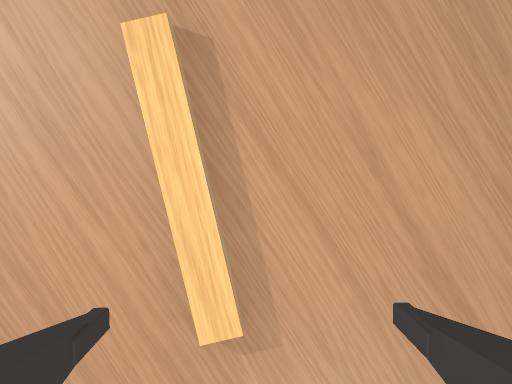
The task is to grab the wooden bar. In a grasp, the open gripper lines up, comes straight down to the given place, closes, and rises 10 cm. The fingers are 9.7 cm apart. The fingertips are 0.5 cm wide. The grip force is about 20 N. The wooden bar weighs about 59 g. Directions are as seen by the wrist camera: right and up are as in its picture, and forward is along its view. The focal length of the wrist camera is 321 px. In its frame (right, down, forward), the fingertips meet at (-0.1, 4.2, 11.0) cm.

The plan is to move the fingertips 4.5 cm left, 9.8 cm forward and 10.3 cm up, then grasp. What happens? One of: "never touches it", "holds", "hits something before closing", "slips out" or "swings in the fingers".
holds

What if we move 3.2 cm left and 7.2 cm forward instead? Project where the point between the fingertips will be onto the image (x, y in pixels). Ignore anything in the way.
(197, 266)

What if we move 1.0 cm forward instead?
(252, 305)
